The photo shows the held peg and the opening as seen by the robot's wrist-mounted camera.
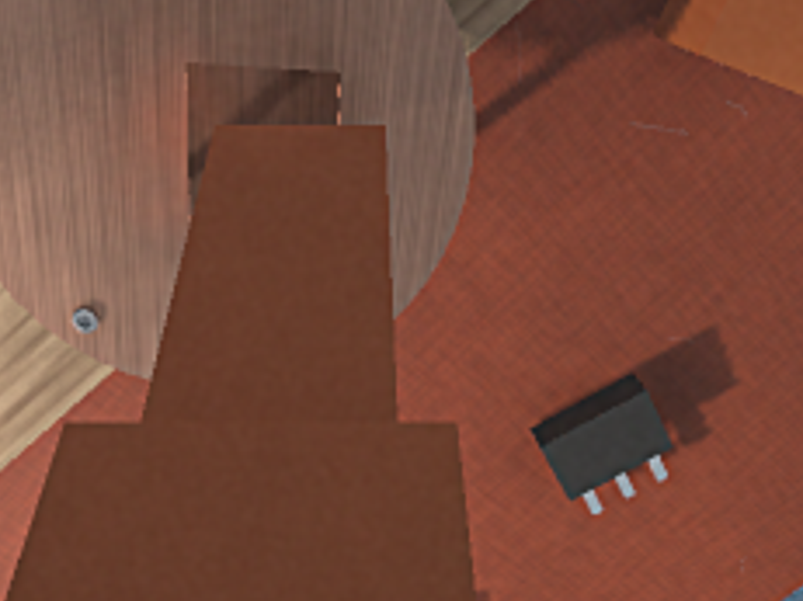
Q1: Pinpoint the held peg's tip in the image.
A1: (303, 203)
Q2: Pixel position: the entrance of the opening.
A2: (262, 146)
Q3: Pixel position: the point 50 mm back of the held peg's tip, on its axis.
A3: (290, 361)
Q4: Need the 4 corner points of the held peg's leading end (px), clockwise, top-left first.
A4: (214, 125), (385, 125), (382, 273), (230, 273)
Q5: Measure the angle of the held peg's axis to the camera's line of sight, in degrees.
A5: 28 degrees
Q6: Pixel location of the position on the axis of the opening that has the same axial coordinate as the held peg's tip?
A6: (267, 179)
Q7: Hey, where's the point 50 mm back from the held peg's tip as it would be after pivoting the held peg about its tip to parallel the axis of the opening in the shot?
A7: (326, 301)
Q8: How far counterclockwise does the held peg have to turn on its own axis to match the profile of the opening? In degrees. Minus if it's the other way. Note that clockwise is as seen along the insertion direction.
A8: -5
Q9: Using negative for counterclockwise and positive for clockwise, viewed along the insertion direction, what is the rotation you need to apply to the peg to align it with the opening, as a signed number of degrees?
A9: +5°
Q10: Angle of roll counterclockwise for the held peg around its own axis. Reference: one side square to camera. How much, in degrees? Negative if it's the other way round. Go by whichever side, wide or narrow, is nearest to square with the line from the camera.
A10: 7
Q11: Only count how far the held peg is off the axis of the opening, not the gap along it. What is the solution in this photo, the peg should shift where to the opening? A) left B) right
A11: A
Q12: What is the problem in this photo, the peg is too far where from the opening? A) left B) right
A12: B
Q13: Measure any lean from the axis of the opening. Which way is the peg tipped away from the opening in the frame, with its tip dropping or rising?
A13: rising
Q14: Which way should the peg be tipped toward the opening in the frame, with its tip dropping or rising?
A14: dropping
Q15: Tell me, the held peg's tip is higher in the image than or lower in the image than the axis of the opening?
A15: lower
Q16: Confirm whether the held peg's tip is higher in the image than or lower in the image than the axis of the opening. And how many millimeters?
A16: lower, 4.7 mm
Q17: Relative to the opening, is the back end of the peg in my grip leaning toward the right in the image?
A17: No
